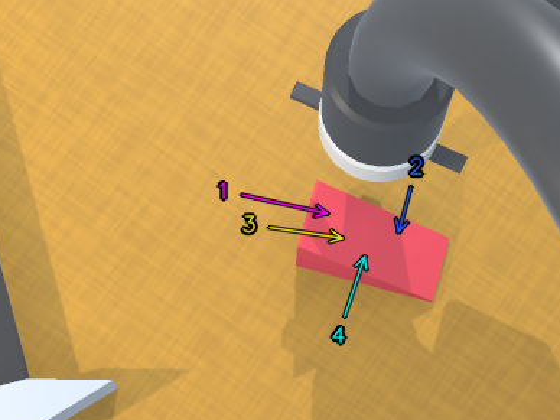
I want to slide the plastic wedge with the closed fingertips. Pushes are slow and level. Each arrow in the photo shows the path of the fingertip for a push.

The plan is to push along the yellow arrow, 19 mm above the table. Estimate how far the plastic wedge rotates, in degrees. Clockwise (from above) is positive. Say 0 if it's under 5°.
0
